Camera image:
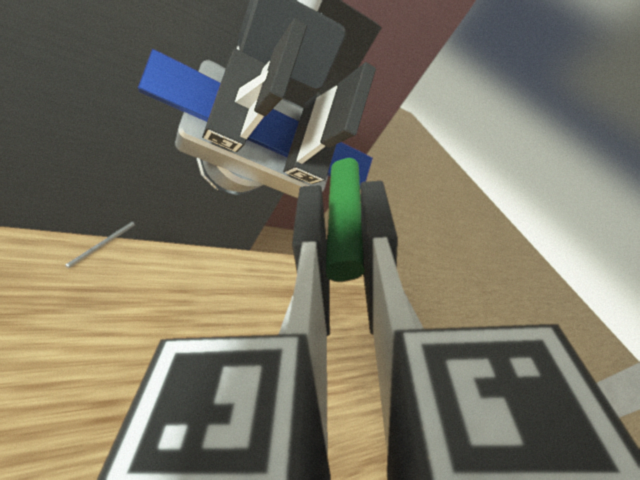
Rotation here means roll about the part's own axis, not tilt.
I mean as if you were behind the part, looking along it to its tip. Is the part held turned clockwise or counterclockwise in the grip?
Counterclockwise

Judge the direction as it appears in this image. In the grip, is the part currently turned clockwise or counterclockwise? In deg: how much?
14.8° counterclockwise
